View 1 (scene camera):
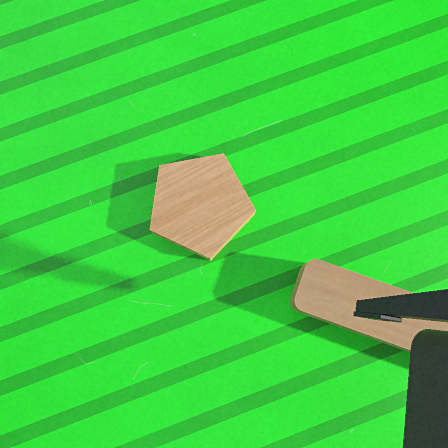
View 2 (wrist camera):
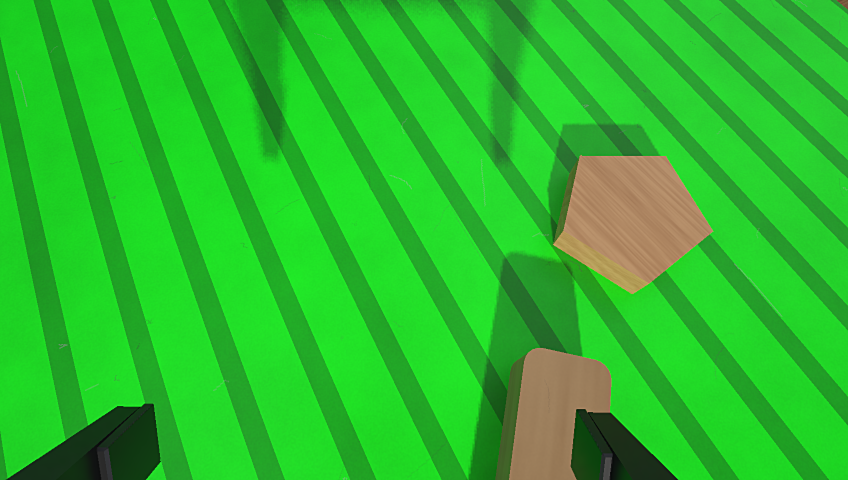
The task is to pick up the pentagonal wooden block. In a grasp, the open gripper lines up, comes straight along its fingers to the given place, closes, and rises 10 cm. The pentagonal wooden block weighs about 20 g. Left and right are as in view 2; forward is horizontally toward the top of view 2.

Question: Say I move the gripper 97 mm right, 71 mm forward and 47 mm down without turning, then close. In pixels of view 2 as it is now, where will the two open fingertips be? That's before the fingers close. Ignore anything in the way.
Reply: (523, 228) and (761, 232)

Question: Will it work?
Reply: No
